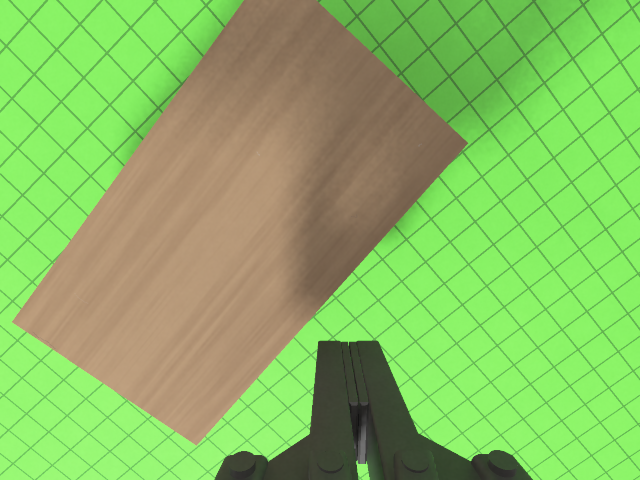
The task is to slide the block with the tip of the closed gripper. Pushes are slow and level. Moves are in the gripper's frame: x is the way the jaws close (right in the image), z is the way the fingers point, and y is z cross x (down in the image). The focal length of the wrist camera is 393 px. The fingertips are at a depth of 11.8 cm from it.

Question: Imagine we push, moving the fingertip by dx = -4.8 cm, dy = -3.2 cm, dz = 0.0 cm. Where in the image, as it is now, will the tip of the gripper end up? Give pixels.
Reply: (179, 263)

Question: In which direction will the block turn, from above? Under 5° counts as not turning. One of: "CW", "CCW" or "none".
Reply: CW

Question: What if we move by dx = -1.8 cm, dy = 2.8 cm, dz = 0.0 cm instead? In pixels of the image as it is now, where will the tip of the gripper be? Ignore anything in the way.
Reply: (287, 445)

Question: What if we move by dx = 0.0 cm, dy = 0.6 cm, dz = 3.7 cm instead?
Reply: (339, 328)
